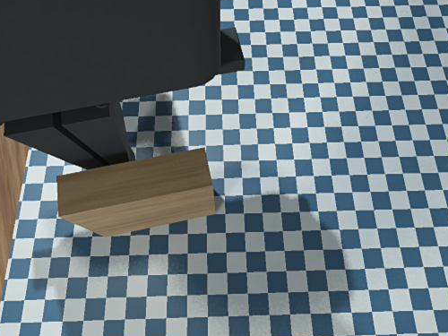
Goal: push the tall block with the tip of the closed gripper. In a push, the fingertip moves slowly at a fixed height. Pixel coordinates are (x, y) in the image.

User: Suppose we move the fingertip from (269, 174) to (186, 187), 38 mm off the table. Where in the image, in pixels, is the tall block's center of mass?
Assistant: (148, 197)

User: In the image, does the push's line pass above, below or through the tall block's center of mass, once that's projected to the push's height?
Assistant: Through it

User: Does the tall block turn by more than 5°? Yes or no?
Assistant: No
